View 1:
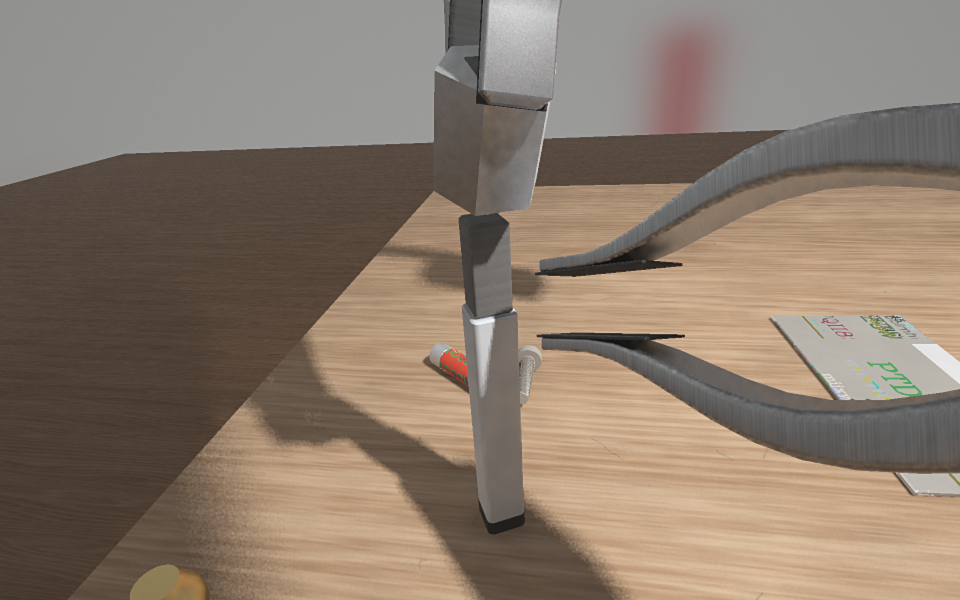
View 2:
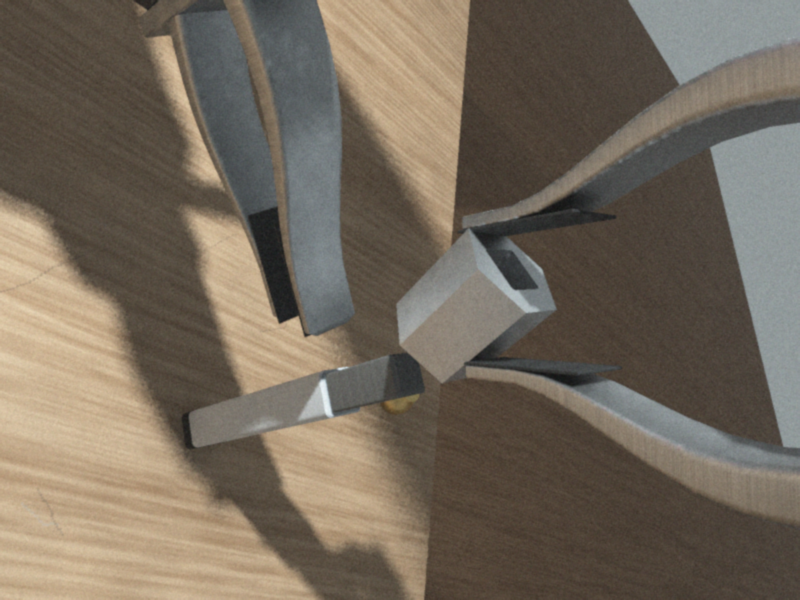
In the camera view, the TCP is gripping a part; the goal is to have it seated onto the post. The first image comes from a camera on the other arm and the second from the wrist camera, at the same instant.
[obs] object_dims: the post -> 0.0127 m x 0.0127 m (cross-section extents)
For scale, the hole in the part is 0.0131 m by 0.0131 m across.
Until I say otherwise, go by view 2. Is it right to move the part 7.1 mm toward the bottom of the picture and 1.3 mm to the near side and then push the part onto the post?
Not yet. Tilt the part's tail end 21° toward the bottom of the picture, pivoting on its leading end. Then make that move, and slide it straight on.
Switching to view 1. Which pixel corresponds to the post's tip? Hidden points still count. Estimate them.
(483, 217)
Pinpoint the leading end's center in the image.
(486, 184)
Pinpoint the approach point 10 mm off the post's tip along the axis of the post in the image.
(481, 184)
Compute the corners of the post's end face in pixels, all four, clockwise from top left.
(461, 215), (494, 209), (505, 219), (471, 225)
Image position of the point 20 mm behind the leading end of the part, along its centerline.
(493, 116)
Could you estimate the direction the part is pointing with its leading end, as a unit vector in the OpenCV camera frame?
[-0.08, 0.69, 0.72]
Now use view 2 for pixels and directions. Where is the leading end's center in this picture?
(435, 340)
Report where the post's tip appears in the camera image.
(409, 373)
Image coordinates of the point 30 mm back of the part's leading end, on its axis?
(506, 274)
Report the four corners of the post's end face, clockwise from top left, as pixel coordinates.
(393, 357), (417, 354), (425, 388), (401, 393)
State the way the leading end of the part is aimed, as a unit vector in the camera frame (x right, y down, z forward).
[-0.57, 0.61, 0.55]
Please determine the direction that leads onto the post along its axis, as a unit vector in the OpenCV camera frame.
[-0.71, 0.29, 0.64]
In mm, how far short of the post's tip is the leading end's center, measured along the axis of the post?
11.5 mm
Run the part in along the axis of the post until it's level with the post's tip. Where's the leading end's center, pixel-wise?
(406, 349)
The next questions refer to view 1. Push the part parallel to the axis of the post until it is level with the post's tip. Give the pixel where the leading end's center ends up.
(488, 224)
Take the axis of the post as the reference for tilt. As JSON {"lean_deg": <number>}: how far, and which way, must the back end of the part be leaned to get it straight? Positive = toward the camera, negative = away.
{"lean_deg": -20}
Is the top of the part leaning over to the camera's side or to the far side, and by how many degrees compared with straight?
To the camera's side, 20 degrees.
